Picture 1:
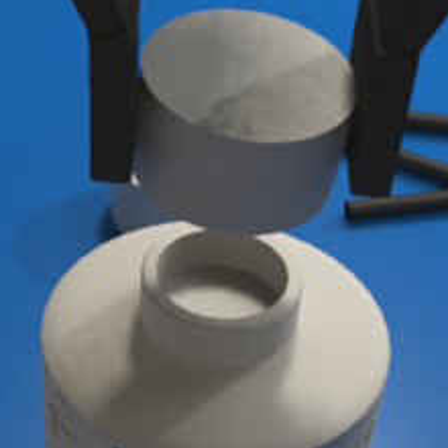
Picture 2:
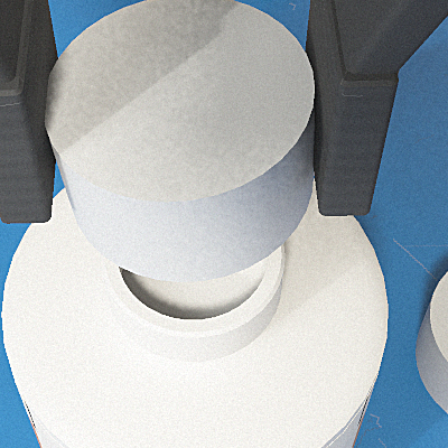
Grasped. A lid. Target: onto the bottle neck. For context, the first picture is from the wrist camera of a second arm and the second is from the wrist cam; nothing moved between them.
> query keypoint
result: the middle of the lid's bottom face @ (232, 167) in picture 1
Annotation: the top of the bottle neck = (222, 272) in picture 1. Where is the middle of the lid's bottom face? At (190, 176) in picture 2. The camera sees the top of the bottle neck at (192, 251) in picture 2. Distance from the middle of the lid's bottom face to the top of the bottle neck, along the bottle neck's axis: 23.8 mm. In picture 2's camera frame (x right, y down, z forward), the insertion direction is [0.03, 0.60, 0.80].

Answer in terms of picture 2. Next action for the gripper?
Tilt the lid's back end 4 deg right, pivoting on its lower end. Move the lid 1.0 mm farther from the camera. Then guide it straight on.
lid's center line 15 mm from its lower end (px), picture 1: (245, 97)
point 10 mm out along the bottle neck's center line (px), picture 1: (226, 231)
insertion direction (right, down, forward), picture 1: [-0.06, 0.64, 0.77]
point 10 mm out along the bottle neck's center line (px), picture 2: (191, 219)
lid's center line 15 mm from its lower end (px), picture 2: (180, 112)
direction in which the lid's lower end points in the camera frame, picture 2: [0.11, 0.62, 0.78]
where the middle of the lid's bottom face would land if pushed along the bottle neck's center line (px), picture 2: (192, 256)
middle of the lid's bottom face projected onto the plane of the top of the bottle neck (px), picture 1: (222, 269)
